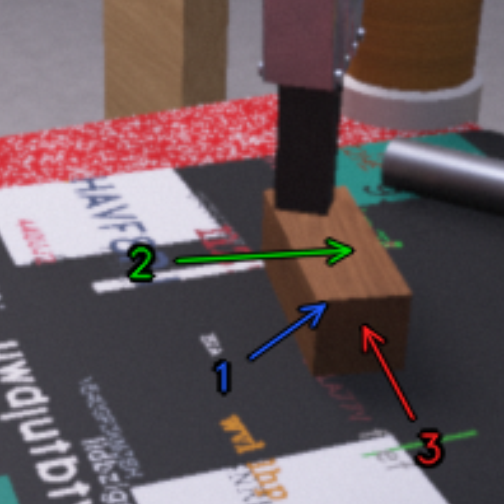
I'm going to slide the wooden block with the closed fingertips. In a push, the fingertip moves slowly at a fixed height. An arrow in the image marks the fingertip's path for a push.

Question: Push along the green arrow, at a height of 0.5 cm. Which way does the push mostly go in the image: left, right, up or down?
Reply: right

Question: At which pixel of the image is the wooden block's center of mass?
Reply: (330, 275)

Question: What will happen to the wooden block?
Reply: It slides, and turns clockwise by about 40° (seen from above).
